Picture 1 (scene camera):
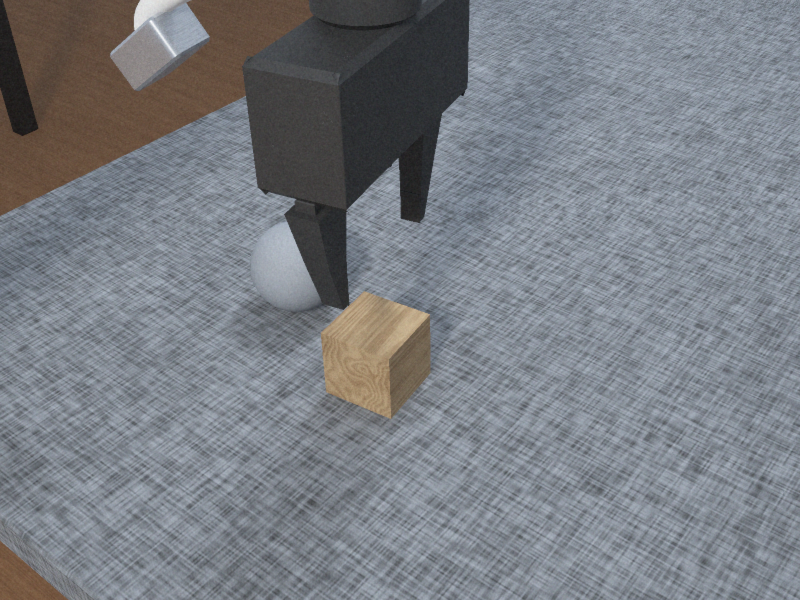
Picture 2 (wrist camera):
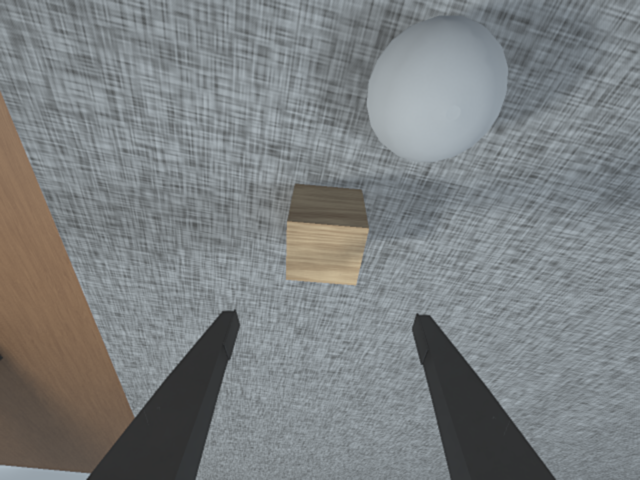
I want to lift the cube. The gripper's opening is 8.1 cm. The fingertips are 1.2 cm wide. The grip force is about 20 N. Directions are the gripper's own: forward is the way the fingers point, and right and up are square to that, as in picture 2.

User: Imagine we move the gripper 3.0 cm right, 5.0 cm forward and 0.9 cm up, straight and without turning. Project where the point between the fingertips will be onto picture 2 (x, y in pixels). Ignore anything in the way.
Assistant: (379, 238)

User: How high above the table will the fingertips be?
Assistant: 3.7 cm

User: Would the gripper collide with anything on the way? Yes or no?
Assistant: Yes
